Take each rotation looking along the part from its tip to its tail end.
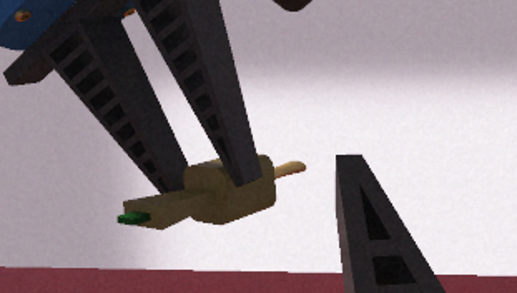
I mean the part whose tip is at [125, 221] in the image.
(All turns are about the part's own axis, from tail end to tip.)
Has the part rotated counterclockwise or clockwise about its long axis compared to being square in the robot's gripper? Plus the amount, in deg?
Clockwise, 28°
